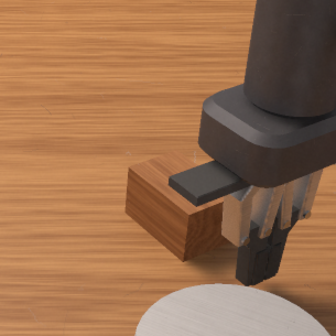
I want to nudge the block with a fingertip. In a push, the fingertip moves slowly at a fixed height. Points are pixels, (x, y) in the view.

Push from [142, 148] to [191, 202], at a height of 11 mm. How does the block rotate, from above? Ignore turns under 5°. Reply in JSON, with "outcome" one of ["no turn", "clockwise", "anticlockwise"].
{"outcome": "clockwise"}
